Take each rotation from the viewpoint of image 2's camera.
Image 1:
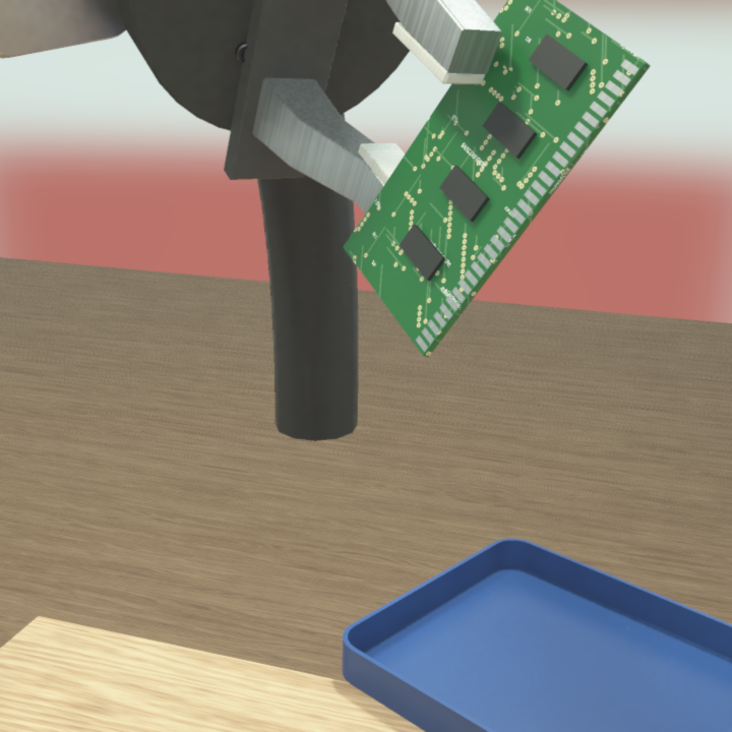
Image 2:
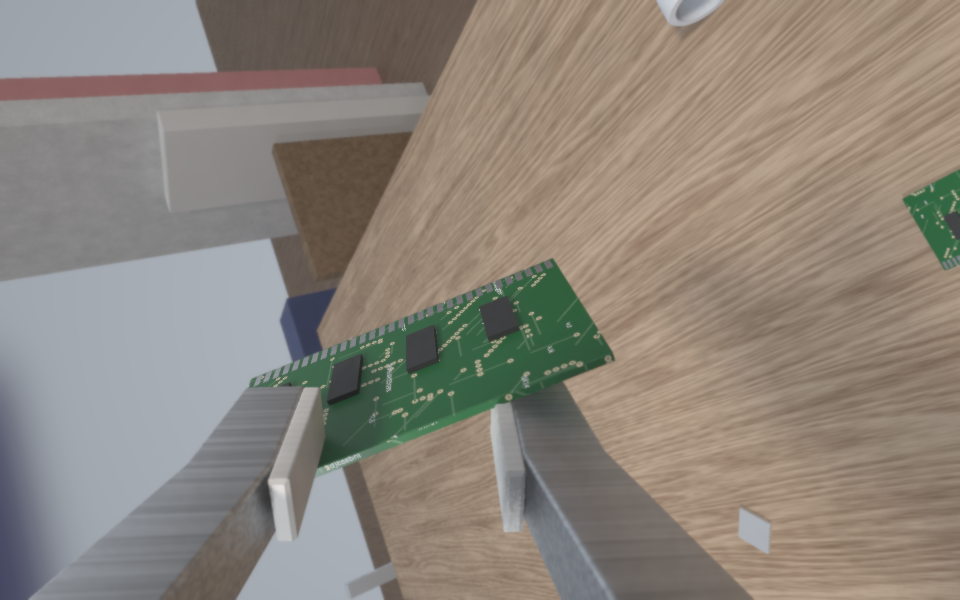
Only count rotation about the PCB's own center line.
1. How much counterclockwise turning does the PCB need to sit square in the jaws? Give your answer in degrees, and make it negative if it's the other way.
-22
